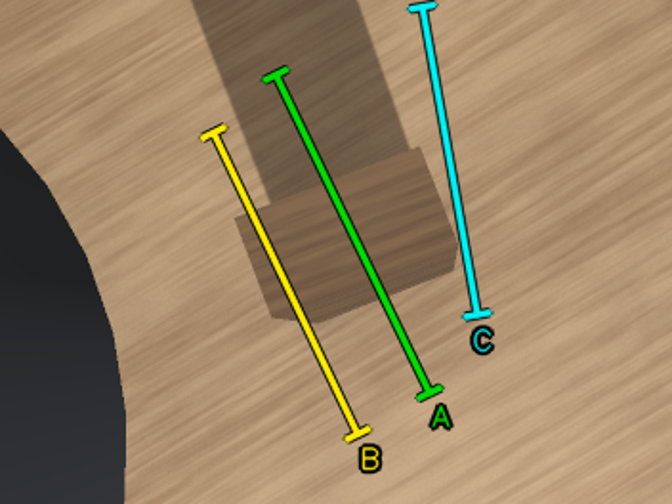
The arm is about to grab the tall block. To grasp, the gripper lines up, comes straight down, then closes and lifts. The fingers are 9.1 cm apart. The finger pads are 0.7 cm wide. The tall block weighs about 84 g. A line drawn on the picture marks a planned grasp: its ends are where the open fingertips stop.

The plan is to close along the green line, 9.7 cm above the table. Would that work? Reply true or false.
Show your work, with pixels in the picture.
Open fingertips: (275, 74) and (429, 392)
Way in: clear.
The fingers overlap it by 1.0 cm from their tips.
Width at the pads: 2.7 cm
Once gripped, the pads press on it about 5° from head-on.
Weight: about 84 g
Center of mass: (360, 248), 0.1 cm horizontally from the middle of where it's gripped
The pads can hold that.
Answer: true
